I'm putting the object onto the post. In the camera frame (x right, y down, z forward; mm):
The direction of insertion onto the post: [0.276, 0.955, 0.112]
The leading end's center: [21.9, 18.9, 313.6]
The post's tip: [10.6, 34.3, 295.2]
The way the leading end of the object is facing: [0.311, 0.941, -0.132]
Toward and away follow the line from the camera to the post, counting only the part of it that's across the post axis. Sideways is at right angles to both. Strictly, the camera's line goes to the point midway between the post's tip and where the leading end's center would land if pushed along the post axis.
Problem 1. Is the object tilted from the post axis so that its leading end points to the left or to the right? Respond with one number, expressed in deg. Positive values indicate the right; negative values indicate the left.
2
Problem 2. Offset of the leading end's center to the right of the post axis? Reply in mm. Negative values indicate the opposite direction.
14.6
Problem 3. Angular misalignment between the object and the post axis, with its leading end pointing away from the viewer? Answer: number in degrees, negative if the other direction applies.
-14
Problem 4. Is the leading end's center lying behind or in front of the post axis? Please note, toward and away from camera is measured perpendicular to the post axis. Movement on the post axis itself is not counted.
behind
